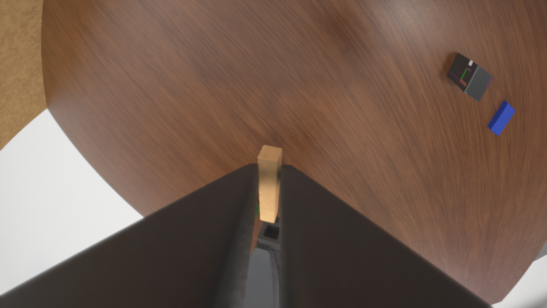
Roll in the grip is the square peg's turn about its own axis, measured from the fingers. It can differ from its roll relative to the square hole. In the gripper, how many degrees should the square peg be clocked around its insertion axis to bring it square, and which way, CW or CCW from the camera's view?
13° CCW
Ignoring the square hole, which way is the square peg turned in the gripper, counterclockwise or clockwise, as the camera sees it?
It's turned clockwise in the gripper.
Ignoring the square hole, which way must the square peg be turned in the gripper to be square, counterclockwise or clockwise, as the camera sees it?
It must be turned counterclockwise in the gripper.
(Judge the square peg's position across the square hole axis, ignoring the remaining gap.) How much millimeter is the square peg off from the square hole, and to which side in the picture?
1.8 mm to the left
